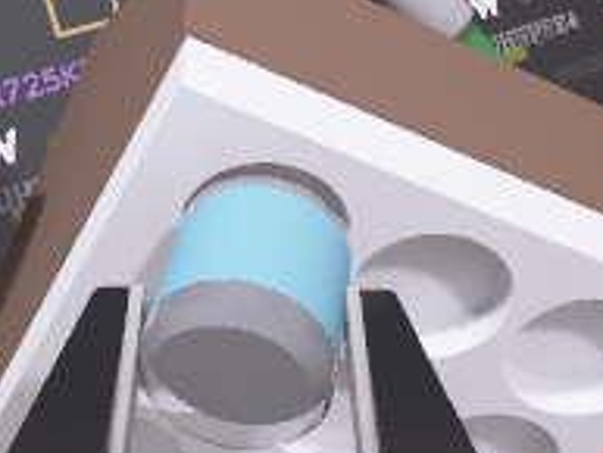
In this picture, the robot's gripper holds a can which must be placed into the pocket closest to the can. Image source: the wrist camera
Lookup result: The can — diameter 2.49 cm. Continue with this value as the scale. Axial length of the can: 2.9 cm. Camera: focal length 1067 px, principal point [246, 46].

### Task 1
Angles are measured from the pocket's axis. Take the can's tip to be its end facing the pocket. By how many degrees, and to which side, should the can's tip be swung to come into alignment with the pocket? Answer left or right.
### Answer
10 degrees, left
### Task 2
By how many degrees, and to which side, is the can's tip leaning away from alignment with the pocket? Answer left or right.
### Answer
10 degrees, right
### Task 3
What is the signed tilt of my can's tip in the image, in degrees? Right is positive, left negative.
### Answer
10°
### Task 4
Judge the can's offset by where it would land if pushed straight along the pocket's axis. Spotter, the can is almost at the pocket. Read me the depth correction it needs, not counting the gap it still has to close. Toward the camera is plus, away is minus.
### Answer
-5 mm
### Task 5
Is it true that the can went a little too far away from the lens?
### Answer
No
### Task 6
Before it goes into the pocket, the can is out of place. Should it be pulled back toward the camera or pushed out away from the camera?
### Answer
Pushed out
